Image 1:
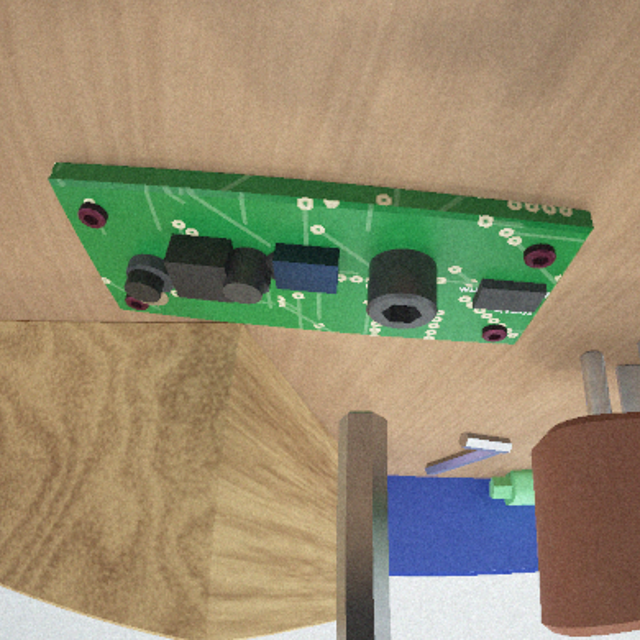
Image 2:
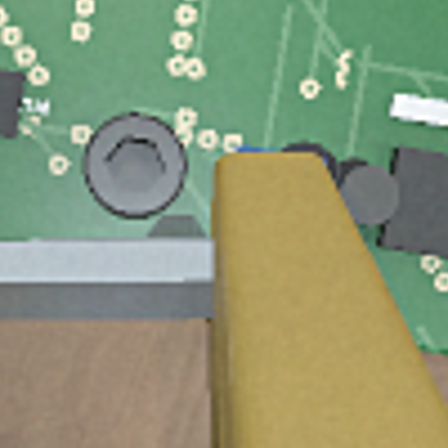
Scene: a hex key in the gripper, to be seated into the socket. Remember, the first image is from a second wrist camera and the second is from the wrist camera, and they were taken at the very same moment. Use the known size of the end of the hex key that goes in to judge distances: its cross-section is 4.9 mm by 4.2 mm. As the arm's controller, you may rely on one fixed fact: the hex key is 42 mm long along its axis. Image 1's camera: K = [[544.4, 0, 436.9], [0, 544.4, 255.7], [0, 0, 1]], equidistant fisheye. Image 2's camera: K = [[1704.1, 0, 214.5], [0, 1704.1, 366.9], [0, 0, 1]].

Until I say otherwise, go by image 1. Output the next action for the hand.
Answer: Swing the hex key's tail end 4° away from the camera, pivoting on its tip. Roll it 10° clockwise, as seen from its tail end. Shift the hex key 4.0 mm right and 6.4 mm away from the camera. Then slide it straight in.
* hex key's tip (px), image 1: [363, 417]
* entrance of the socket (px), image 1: [401, 314]
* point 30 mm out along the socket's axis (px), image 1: [398, 562]
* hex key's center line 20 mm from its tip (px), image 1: [363, 616]
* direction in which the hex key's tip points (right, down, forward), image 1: [-0.05, -0.79, 0.62]
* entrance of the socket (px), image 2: [135, 165]
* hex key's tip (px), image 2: [178, 241]
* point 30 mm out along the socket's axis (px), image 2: [132, 139]
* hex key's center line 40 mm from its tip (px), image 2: [167, 278]
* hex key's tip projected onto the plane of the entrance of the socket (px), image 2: [174, 244]
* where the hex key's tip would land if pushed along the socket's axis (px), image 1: [369, 286]
